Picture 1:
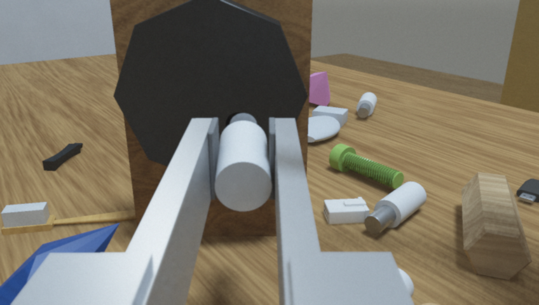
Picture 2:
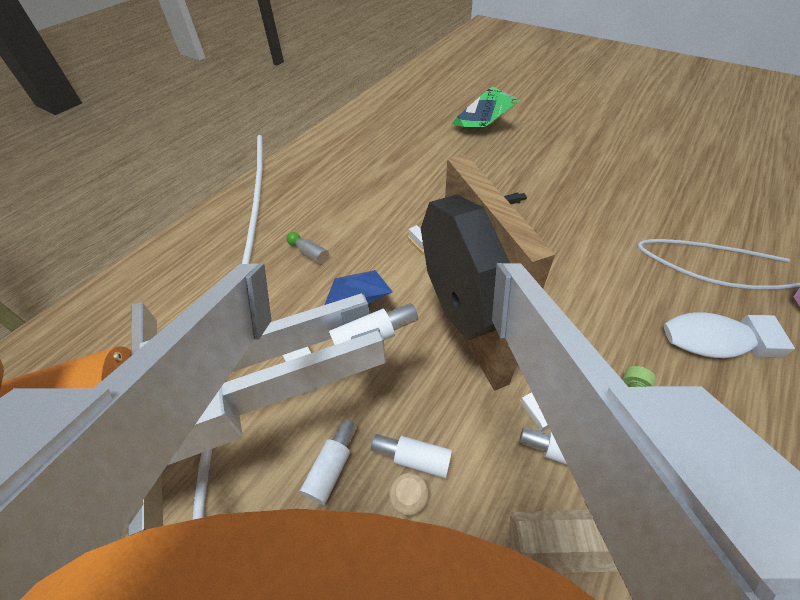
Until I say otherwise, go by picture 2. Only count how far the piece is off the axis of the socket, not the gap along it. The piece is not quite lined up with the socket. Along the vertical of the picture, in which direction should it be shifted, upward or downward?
Downward

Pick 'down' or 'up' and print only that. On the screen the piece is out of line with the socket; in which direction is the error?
up

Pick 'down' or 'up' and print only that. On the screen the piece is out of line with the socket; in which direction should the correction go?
down

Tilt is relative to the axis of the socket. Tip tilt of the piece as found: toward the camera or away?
As found, the tip is tilted 2° toward the camera.

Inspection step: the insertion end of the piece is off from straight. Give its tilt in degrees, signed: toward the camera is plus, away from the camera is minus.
2°

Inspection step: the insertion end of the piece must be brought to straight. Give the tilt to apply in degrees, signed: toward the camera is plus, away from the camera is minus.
-2°

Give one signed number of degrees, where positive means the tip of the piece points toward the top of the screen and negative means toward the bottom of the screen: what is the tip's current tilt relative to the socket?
4

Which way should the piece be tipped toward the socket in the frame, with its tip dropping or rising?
dropping

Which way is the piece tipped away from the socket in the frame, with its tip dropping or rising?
rising

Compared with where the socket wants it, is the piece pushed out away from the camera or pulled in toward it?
Pulled in

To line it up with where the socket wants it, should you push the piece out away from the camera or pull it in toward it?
Push out
